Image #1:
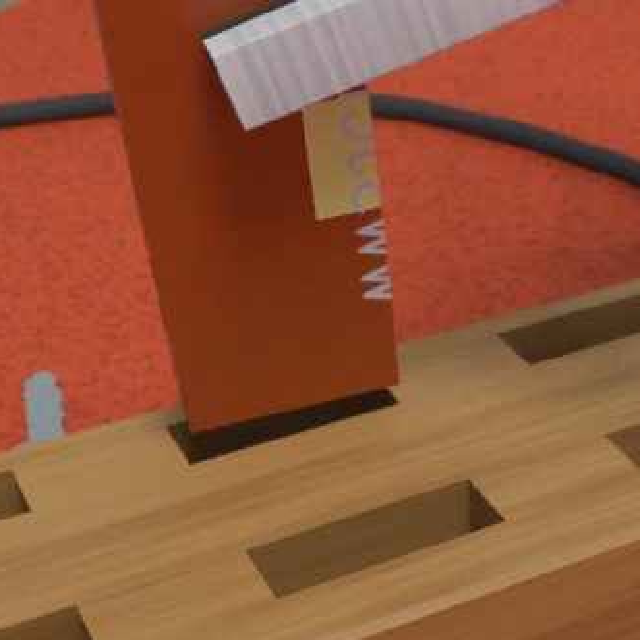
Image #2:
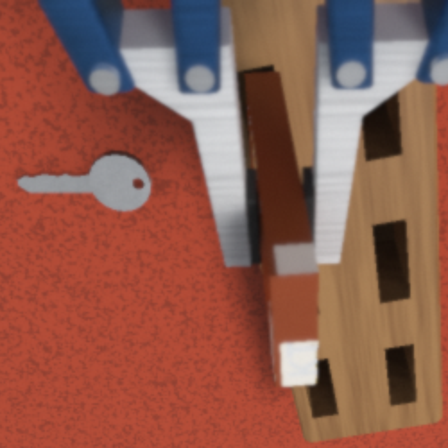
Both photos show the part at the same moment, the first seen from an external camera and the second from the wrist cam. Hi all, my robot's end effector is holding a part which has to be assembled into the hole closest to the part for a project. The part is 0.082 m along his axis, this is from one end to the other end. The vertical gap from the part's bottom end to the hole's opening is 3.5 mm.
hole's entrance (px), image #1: (284, 414)
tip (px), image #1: (290, 391)
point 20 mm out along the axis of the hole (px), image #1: (269, 289)
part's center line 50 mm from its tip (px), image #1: (233, 49)
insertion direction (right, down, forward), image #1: [0.00, 0.82, 0.58]
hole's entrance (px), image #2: (265, 126)
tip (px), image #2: (264, 128)
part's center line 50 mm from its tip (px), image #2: (281, 238)
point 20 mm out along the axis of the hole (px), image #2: (267, 161)
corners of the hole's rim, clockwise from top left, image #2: (233, 72), (273, 64), (294, 175), (258, 182)
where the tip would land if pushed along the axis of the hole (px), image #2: (264, 122)
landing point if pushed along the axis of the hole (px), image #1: (292, 412)

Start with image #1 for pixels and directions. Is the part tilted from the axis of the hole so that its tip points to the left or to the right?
right

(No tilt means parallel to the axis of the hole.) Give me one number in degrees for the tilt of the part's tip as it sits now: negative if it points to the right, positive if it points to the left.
-2°

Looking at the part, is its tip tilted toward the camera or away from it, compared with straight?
away

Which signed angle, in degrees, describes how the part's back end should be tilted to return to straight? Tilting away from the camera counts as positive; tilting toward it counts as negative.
+3°

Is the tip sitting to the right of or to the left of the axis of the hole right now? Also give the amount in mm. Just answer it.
right, 1.2 mm

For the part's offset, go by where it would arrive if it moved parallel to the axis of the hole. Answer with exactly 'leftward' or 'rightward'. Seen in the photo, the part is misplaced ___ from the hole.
rightward

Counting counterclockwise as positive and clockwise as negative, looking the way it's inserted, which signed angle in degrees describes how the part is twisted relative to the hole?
-9°

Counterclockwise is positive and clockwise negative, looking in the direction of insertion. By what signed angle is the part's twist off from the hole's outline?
-9°

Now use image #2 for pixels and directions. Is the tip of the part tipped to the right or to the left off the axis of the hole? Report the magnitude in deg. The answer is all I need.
left, 2°

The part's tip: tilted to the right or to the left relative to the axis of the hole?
left
